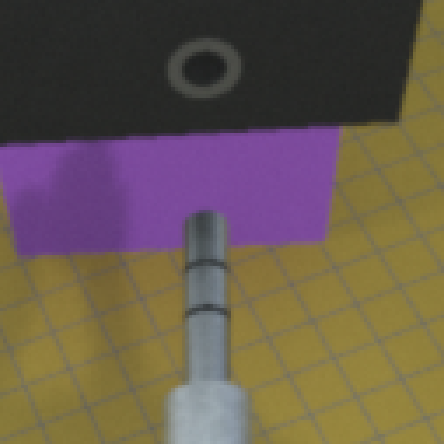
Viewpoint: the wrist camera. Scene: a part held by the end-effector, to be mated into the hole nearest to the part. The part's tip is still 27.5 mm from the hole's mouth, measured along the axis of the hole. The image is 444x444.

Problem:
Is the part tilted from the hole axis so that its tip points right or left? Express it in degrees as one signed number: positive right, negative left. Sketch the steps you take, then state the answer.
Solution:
Tip at [205, 220]
30 mm back along its center line: [207, 404]
If it were straight, that would be at [212, 401]
The difference has a component of 4.7 px left
At about 7.6 px/mm, that's 4.7 / 7.6 = 0.6 mm
Its tail end leans asin(0.6 / 30) = 1° that way, so its tip points right
Final answer: 1

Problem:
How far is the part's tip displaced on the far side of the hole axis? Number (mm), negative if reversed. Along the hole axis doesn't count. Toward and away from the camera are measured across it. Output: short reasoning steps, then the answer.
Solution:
Tip at [205, 220], hole at [204, 69]
Gap along the axis ≈ 27.5 mm
Pushed straight in, it lands at [200, 76]
Its miss has a component of 6.3 px farther from the camera
Scale that way ≈ 5.19 px/mm
Offset = 6.3 / 5.19 = 1.2 mm
Final answer: 1.2

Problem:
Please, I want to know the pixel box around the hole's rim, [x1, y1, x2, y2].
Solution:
[181, 51, 227, 87]
